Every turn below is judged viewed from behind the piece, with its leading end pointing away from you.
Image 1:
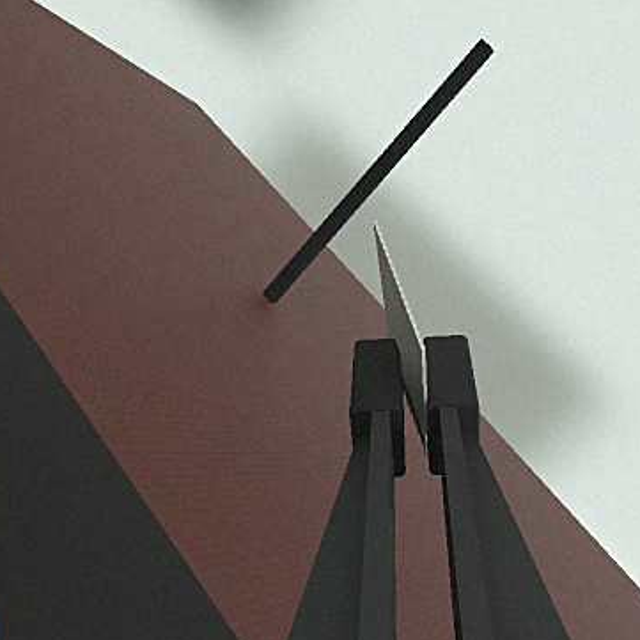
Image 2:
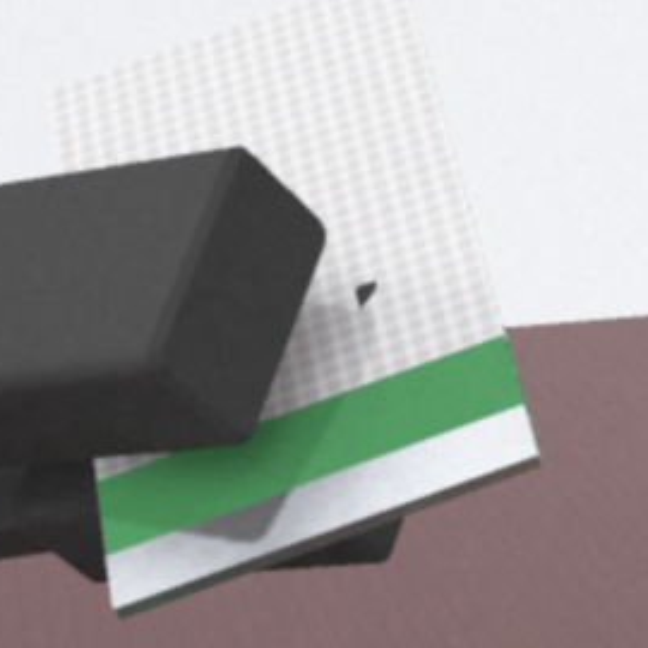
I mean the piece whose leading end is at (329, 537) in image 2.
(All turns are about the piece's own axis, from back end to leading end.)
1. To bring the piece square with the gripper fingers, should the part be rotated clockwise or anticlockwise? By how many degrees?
15.6 deg clockwise
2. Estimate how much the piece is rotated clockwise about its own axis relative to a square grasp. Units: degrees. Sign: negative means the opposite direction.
-15.6
